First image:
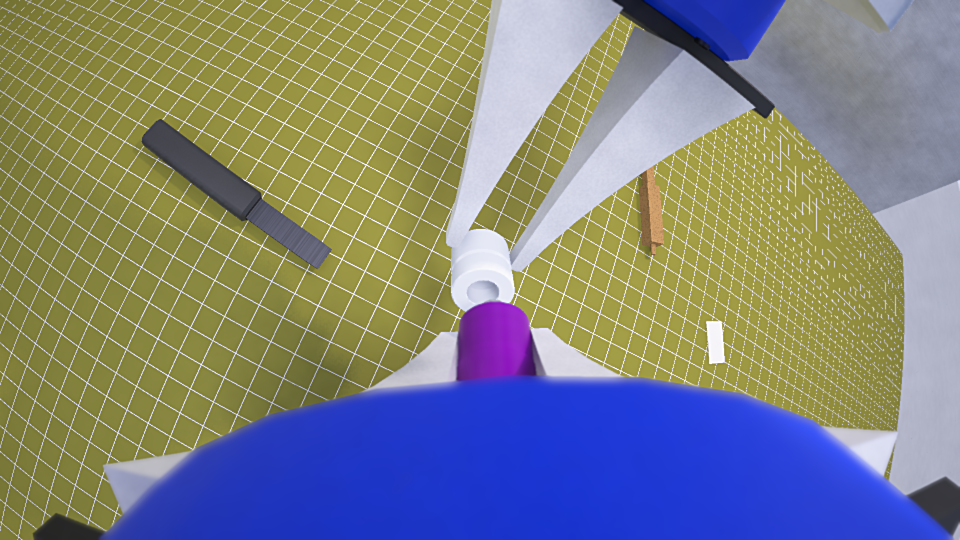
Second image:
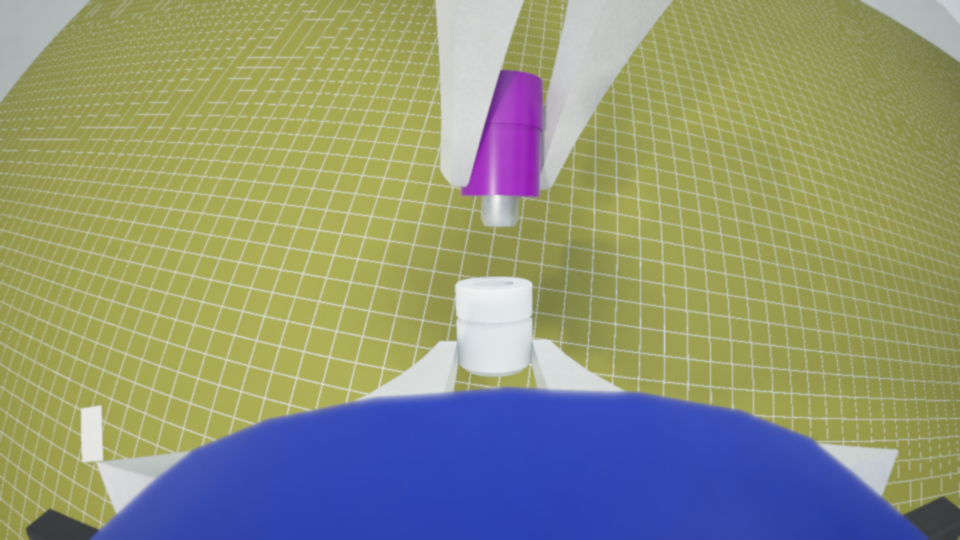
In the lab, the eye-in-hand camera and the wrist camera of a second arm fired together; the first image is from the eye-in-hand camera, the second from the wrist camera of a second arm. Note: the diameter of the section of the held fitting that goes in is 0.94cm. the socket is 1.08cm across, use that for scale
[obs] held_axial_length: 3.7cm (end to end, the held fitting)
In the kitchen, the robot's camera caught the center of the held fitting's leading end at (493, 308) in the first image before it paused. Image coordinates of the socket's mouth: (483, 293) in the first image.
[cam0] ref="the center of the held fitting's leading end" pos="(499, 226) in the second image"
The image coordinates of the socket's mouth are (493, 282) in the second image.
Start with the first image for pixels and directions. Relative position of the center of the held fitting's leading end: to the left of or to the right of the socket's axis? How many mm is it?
right, 2.8 mm
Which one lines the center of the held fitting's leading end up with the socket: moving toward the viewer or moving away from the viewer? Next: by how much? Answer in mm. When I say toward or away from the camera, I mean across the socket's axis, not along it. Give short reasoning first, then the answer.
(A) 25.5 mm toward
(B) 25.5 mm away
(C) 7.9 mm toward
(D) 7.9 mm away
The first image: tip at (493, 308), socket at (483, 293)
The second image: tip at (499, 226), socket at (493, 282)
Let g be the gap along the axis, d the offset away from the first image's camera, and s the offset to the right in the first image
s ≈ 2.8 mm
In the first image it looks 4.8 mm out along the axis: 0.67 g + 0.74 d - 0.01 s = 4.8
In the second image it looks 14.3 mm out along the axis: 0.99 g + 0.15 d - 0.09 s = 14.3
Solving: g = 15.9 mm, d = -7.9 mm
Answer: D
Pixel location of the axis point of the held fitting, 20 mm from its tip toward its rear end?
(495, 361)
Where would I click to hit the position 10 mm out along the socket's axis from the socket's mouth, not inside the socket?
(484, 314)
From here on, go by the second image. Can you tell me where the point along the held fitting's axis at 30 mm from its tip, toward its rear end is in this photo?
(501, 108)
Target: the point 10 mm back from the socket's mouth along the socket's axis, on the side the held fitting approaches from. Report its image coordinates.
(493, 246)
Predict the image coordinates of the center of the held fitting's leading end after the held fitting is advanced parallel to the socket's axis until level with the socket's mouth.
(500, 288)
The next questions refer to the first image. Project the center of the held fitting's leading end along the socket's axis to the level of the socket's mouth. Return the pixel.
(489, 274)
